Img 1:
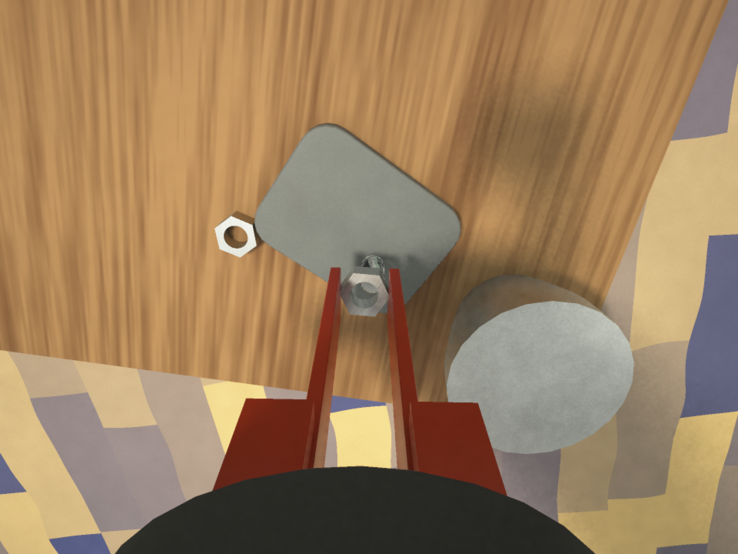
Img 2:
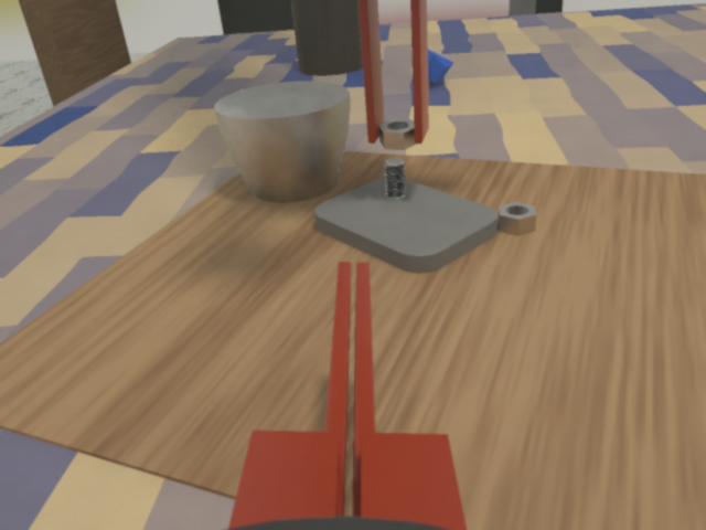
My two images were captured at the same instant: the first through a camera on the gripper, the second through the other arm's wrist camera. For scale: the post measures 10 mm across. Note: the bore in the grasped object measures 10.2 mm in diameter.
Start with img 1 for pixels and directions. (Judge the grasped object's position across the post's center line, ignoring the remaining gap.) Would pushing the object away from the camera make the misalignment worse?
No
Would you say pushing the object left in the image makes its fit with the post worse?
Yes
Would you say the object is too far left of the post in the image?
Yes
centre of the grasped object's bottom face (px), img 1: [364, 286]
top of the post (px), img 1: [372, 282]
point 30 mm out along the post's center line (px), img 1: [373, 319]
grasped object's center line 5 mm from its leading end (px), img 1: [364, 291]
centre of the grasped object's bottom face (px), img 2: [398, 142]
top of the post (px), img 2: [394, 161]
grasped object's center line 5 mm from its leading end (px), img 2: [398, 132]
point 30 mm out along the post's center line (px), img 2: [391, 98]
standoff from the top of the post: 10.2 mm
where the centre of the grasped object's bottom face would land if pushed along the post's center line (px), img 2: [399, 163]
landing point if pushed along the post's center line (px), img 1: [364, 275]
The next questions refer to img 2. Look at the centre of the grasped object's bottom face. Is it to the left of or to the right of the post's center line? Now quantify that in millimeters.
right, 2.6 mm
